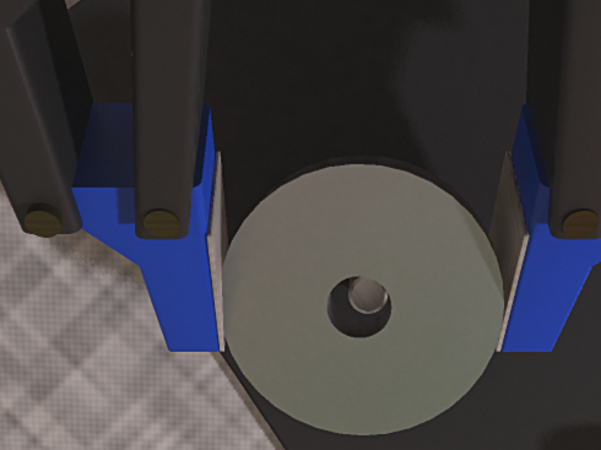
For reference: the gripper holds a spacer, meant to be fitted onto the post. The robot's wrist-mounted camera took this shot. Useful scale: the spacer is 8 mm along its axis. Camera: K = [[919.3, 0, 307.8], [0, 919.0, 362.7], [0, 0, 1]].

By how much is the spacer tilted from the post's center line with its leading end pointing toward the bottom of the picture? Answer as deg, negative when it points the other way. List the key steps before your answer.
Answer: Leading end at (362,291)
10 mm back along its center line: (358,312)
If it were straight, that would be at (362,304)
The difference has a component of 8.0 px toward the bottom of the picture
At about 6.76 px/mm, that's 8.0 / 6.76 = 1.2 mm
Its rear end leans asin(1.2 / 10) = 7° that way, so its leading end points toward the top of the picture
Answer: -7
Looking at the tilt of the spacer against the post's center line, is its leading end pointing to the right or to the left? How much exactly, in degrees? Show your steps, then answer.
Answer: Leading end at (362,291)
10 mm back along its center line: (358,312)
If it were straight, that would be at (362,304)
The difference has a component of 3.8 px to the left
At about 6.91 px/mm, that's 3.8 / 6.91 = 0.5 mm
Its rear end leans asin(0.5 / 10) = 3° that way, so its leading end points to the right
Answer: Right, 3°
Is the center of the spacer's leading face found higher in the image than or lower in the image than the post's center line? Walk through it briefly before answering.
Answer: Leading end at (362,291), post at (368,295)
Gap along the axis ≈ 4.8 mm
Pushed straight on, it lands at (362,285)
Its miss has a component of 9.5 px toward the top of the picture
Scale that way ≈ 6.14 px/mm
Offset = 9.5 / 6.14 = 1.5 mm
Answer: Higher
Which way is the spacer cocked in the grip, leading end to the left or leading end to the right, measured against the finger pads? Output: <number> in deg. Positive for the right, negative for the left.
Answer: 6
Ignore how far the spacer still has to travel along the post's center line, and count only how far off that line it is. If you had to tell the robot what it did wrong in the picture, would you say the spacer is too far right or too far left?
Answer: I'd say it's too far left.
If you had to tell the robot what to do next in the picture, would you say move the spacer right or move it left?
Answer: I'd say move it right.
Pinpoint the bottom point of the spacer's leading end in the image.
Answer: (360,413)
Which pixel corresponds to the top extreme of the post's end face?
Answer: (368,279)
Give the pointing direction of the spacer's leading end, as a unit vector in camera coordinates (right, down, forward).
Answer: [0.11, -0.38, 0.92]
